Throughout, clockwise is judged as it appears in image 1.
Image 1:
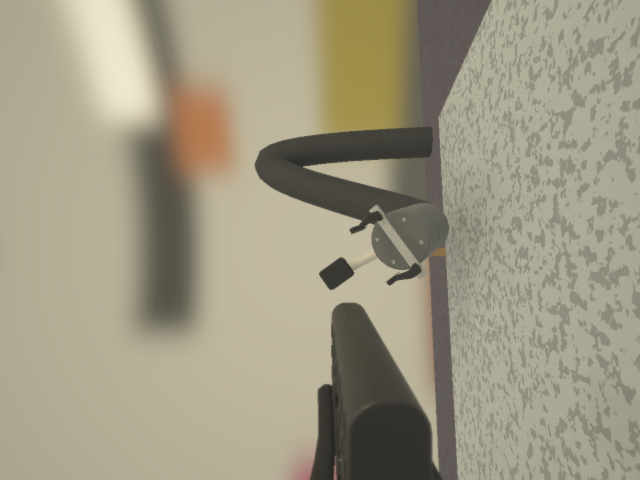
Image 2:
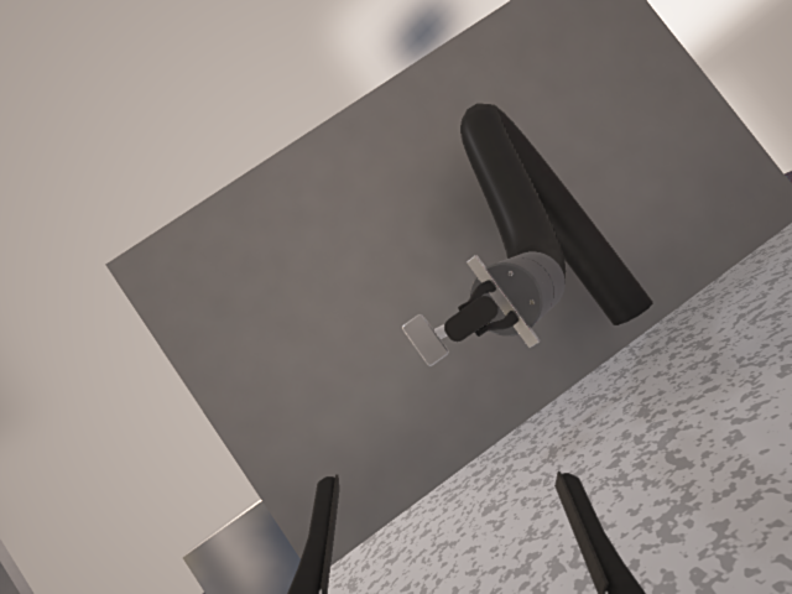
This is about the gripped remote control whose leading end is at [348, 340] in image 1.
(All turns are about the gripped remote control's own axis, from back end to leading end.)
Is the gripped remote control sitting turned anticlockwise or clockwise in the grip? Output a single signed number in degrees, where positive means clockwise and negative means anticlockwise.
0
